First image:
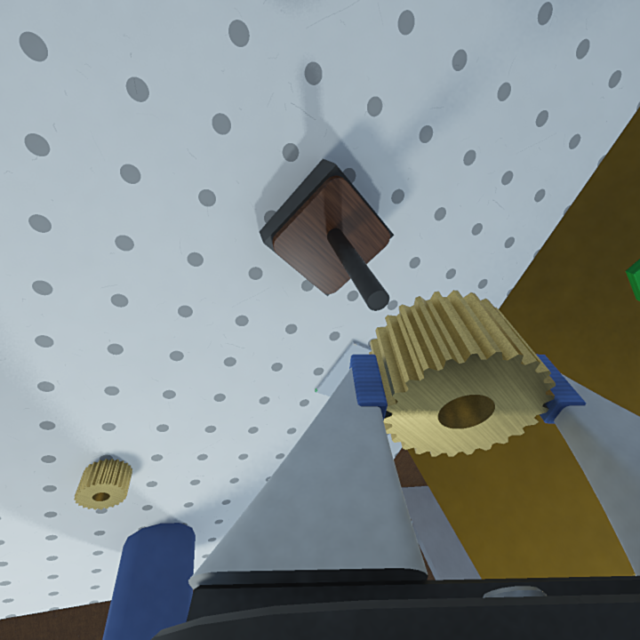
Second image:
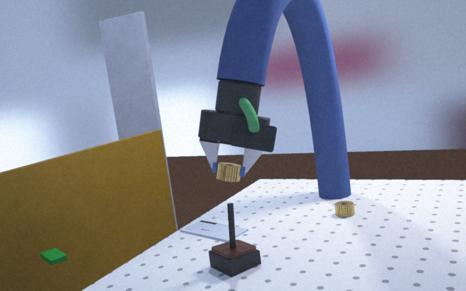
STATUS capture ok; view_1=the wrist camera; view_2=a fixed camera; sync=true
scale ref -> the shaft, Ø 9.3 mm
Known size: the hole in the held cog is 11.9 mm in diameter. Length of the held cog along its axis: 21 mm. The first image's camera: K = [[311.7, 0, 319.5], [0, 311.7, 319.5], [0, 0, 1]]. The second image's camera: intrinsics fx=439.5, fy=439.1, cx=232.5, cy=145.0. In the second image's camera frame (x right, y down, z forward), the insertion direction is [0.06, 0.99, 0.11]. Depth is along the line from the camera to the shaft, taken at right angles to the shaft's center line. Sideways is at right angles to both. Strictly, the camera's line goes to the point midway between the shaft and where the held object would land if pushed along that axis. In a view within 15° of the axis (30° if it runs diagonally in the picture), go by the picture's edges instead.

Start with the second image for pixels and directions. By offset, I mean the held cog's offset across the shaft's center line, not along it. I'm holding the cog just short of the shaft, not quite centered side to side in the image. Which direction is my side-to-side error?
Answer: Leftward.

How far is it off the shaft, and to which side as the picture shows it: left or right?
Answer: 2 mm to the left

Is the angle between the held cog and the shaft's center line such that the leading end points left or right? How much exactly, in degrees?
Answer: 11° left

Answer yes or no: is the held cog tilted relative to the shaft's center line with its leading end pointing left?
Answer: yes

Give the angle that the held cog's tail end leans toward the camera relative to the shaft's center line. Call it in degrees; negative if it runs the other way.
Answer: 1

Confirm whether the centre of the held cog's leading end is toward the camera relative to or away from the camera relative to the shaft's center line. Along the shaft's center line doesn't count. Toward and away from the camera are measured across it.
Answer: toward

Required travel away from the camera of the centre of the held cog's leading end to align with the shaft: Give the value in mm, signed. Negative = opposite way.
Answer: 10
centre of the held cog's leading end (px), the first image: x=434, y=346
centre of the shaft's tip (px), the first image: x=378, y=301
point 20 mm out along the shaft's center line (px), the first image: x=399, y=332
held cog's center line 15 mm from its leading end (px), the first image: x=455, y=390
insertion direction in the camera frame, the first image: [-0.21, -0.58, 0.79]
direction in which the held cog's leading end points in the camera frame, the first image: [-0.02, -0.60, 0.80]
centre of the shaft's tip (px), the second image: x=230, y=203
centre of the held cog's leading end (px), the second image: x=227, y=179
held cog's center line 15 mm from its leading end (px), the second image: x=229, y=169
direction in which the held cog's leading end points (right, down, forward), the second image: [-0.13, 0.98, 0.12]
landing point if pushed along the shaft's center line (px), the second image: x=229, y=205
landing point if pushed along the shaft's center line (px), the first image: x=381, y=277
